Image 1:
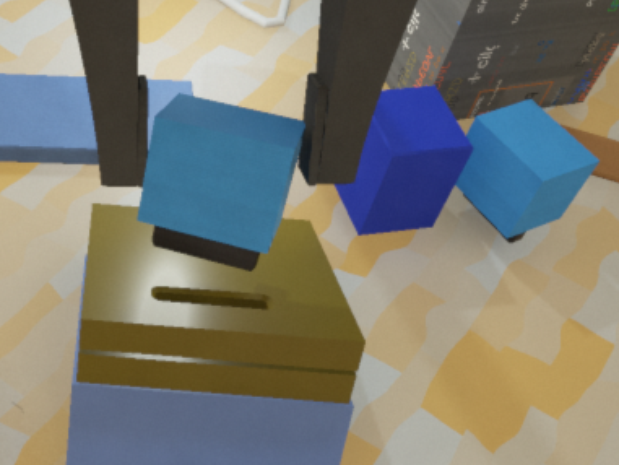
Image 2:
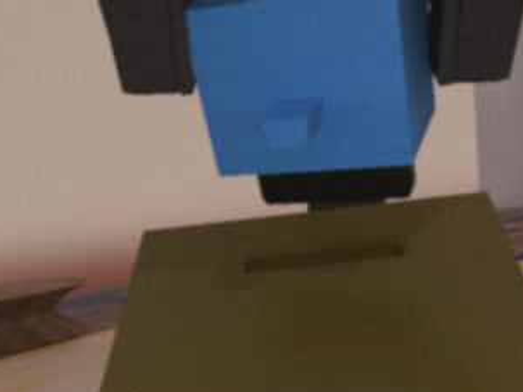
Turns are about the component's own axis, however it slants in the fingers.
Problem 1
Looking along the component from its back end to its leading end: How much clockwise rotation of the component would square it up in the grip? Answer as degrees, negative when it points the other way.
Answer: -17

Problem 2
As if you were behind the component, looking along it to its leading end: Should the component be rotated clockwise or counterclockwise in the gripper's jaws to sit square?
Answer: Counterclockwise

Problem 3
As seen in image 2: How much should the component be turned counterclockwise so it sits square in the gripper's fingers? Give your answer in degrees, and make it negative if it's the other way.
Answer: 17
